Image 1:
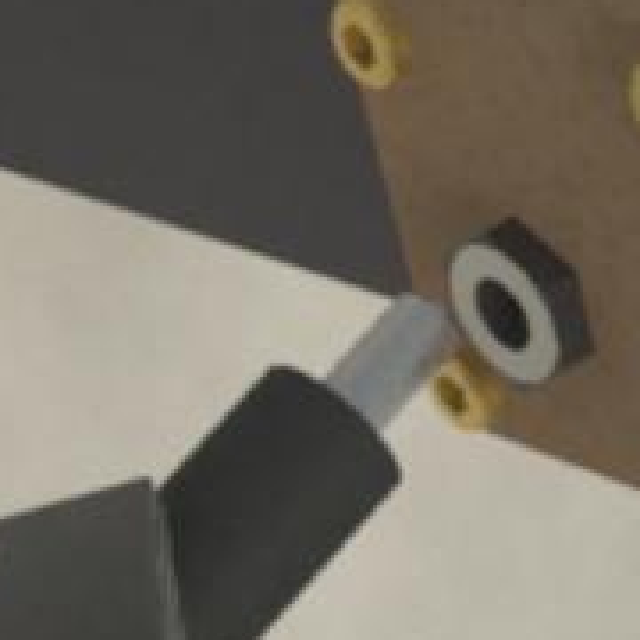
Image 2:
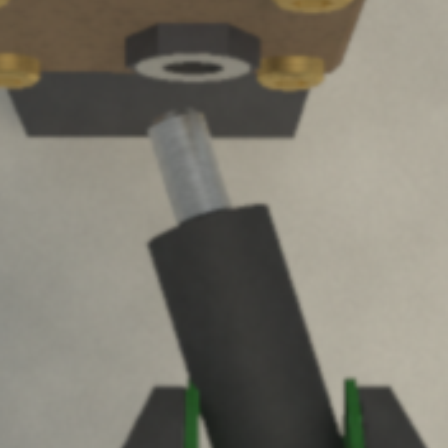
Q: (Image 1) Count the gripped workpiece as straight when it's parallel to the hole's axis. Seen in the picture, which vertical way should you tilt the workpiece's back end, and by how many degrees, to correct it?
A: Up, 15.8°
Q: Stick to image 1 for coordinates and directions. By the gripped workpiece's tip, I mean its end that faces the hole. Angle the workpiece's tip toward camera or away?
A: away
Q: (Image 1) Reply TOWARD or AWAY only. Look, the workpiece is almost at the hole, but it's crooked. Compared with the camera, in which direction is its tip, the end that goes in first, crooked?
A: TOWARD
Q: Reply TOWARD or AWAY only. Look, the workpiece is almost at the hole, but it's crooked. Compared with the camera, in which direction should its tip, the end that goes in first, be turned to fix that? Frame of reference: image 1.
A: AWAY
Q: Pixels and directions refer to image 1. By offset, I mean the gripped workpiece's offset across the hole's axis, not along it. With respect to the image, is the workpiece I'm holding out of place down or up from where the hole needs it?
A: up
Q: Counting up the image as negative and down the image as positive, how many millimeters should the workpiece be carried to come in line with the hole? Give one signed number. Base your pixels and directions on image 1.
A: +2 mm
